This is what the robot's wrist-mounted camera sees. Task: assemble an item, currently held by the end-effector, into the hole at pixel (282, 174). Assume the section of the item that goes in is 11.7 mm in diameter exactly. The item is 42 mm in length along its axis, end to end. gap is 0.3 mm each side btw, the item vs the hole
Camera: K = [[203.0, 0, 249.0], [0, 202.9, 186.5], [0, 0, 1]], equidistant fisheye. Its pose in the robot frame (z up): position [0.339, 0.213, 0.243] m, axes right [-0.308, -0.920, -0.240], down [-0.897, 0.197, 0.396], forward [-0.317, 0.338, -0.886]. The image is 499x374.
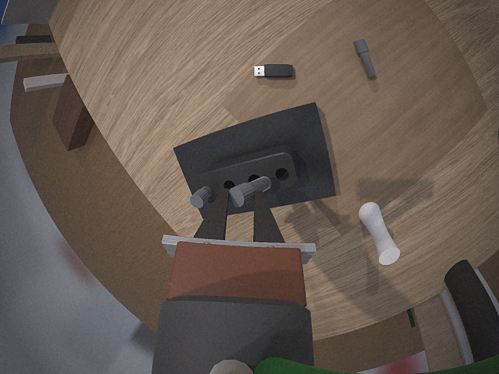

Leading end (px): (265, 182)
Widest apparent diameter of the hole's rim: 13 px
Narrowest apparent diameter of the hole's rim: 13 px
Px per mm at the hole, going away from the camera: 1.0
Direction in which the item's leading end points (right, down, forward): [0.56, -0.27, 0.78]
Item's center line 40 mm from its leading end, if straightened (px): (256, 204)
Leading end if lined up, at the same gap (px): (280, 179)
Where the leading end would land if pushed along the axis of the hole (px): (268, 177)

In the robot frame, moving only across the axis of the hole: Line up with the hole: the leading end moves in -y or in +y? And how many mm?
-y, 13.1 mm

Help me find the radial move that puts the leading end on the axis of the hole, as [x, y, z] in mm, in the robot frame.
[-0.4, -13.1, 0.0]

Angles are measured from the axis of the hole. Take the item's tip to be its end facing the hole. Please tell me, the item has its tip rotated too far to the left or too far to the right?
Too far to the right.

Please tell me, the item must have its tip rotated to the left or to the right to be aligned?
To the left.

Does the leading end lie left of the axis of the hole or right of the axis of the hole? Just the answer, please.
Left

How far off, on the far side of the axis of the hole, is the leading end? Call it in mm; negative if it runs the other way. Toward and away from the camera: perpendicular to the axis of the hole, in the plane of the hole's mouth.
+7.0

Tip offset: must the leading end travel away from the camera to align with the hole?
No

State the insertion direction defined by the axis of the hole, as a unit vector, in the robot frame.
[0.00, 0.00, -1.00]
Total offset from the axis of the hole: 13.1 mm
